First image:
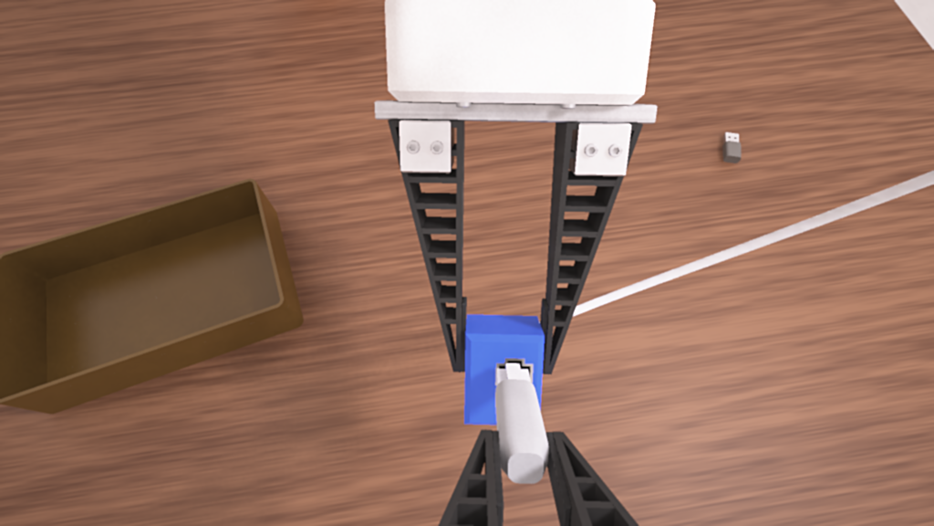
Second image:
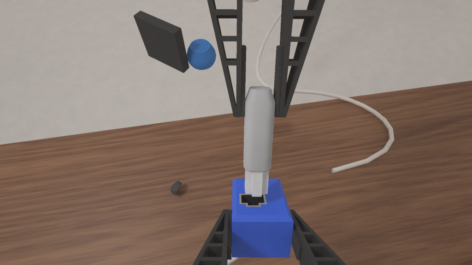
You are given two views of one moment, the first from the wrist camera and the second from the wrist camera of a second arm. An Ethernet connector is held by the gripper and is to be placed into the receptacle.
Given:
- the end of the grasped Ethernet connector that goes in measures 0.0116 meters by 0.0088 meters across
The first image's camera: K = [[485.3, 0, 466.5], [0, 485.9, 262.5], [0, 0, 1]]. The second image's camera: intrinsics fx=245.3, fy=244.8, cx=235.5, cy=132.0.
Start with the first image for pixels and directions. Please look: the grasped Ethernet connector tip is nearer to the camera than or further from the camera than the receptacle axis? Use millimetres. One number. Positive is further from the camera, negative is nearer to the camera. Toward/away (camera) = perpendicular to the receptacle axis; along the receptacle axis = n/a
-2.5
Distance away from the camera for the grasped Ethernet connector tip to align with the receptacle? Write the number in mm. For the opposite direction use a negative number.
2.5
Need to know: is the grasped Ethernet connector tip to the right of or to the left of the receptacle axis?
Left
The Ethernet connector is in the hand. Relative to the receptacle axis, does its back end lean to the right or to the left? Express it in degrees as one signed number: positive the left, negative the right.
0.0
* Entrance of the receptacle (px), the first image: (514, 374)
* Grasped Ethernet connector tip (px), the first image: (512, 376)
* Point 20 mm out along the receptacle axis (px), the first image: (518, 399)
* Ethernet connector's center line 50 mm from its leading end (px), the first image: (524, 457)
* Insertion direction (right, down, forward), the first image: [0.02, -0.22, 0.98]
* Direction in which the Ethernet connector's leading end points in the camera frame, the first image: [0.02, -0.22, 0.98]
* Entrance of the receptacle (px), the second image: (252, 198)
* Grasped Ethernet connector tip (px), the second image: (255, 190)
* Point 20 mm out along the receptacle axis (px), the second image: (253, 166)
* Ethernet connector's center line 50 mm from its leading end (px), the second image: (259, 98)
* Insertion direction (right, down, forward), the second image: [-0.01, 0.94, 0.35]
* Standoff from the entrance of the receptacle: 6.8 mm
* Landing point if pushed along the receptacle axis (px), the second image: (255, 201)
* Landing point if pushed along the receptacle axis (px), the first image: (510, 369)
